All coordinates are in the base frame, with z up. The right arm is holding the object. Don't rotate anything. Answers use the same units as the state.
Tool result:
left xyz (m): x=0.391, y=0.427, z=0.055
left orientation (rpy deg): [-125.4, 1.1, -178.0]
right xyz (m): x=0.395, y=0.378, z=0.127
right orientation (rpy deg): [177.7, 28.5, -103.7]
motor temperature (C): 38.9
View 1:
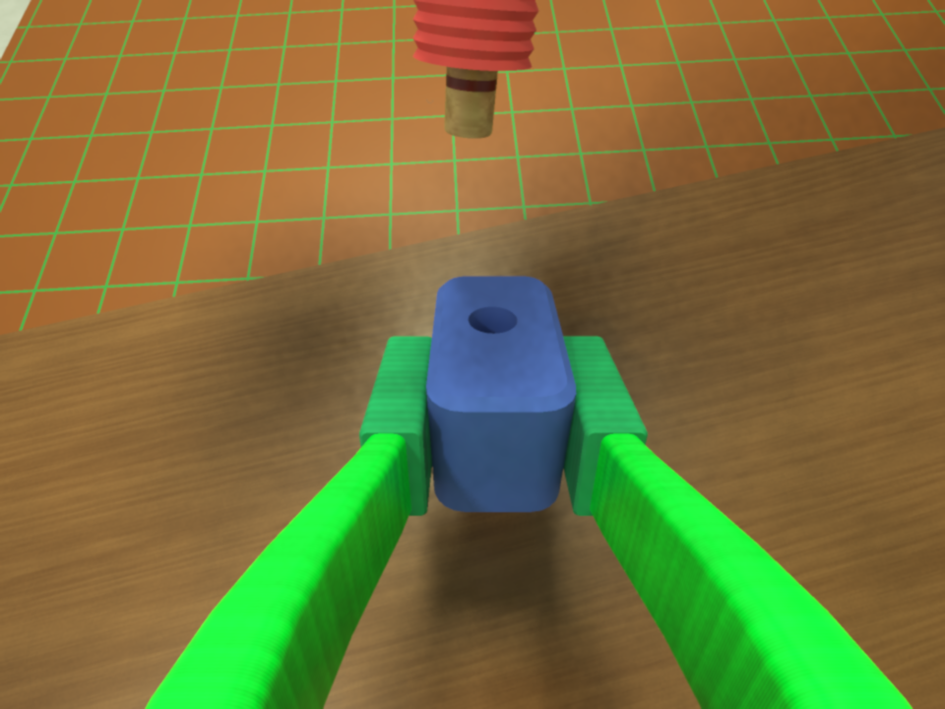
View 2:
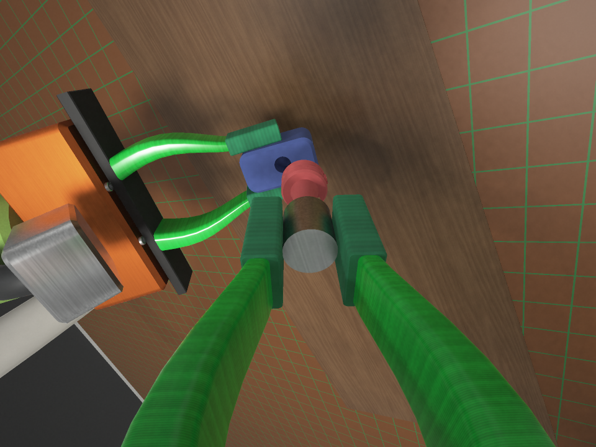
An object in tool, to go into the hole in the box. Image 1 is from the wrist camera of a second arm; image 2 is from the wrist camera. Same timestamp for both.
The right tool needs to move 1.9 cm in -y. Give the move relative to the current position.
x=0.000, y=-0.019, z=0.000
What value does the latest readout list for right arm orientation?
[177.7, 28.5, -103.7]
